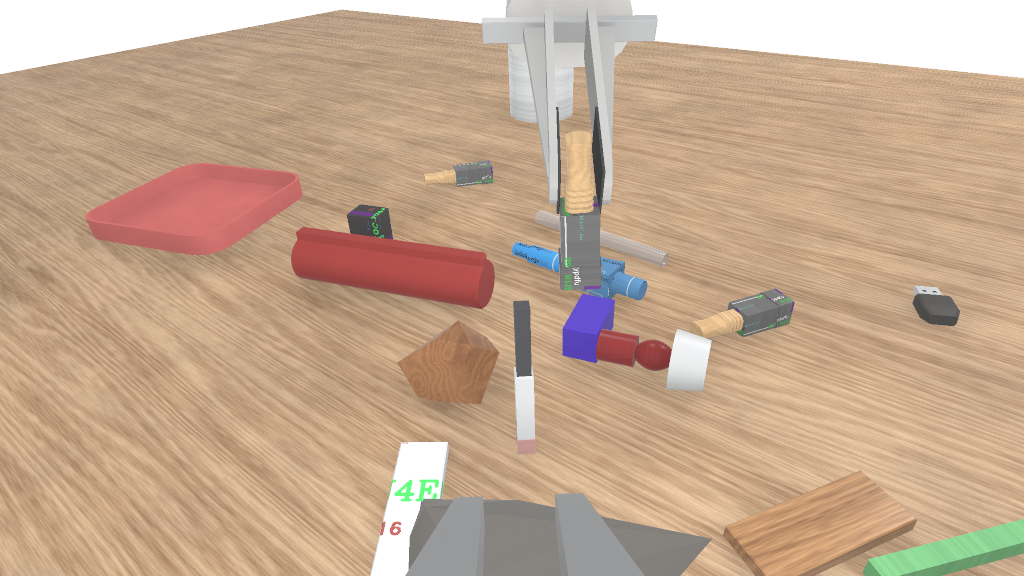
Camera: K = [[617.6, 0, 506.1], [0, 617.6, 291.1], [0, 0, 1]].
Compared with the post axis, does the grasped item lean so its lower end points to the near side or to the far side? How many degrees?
2° to the far side

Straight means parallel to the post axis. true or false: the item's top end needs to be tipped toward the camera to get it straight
false

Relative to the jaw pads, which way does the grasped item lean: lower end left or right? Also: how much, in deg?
3° right

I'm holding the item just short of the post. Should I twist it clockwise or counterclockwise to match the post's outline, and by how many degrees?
Counterclockwise, 6 degrees.

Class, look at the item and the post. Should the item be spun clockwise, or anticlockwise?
anticlockwise

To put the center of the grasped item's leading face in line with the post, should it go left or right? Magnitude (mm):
22.7 mm left

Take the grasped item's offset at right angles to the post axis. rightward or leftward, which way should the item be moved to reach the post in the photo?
leftward

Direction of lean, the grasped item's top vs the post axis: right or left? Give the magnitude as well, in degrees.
2° left

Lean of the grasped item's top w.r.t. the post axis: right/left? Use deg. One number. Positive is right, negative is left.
-2

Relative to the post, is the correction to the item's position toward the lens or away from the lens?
Toward the lens

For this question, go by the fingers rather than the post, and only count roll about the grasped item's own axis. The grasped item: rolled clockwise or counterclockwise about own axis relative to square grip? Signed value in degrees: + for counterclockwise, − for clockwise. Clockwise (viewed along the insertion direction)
0
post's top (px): (521, 305)
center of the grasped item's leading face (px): (579, 278)
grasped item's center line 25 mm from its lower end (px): (579, 223)
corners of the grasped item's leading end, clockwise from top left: (558, 268), (598, 267), (601, 289), (560, 291)
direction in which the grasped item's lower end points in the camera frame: [0.08, 0.82, 0.56]
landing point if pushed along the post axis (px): (579, 287)
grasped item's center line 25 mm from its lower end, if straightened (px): (581, 222)
